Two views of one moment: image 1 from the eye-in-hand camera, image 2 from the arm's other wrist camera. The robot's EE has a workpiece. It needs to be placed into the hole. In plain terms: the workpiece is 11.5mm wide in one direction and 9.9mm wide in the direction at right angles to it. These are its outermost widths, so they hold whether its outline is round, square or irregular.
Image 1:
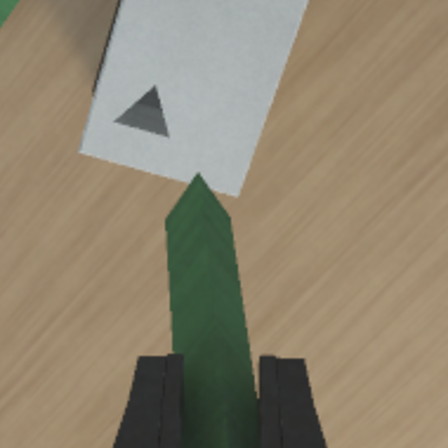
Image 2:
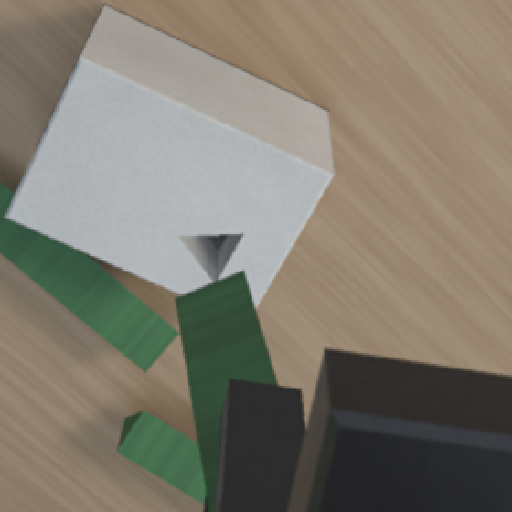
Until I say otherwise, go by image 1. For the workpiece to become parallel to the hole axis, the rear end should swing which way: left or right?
Left
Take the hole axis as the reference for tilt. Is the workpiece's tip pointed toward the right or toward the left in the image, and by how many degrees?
Toward the left, 6°
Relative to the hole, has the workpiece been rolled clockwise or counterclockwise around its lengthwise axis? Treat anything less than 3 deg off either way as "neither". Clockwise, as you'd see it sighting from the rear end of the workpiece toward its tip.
Counterclockwise
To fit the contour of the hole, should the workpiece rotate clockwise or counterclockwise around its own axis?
Clockwise
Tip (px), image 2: [217, 301]
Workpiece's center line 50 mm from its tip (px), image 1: [222, 432]
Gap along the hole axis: 36.1 mm
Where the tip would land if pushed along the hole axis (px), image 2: [226, 197]
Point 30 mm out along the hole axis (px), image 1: [134, 181]
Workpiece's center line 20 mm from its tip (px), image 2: [232, 369]
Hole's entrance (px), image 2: [212, 251]
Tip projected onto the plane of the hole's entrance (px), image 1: [201, 119]
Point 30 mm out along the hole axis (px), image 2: [202, 341]
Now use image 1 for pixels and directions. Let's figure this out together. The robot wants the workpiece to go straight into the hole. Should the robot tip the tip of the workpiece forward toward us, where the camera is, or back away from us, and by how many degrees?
Back away from us, 8 degrees.
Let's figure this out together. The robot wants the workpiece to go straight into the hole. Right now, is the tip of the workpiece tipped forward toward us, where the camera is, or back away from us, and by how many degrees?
Forward toward us, 8 degrees.
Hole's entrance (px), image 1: [146, 115]
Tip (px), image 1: [197, 202]
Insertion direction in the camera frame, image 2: [0.03, -0.36, 0.93]
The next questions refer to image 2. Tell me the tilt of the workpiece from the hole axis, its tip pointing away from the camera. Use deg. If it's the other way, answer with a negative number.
4
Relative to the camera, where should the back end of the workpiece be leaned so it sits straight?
Away from the camera
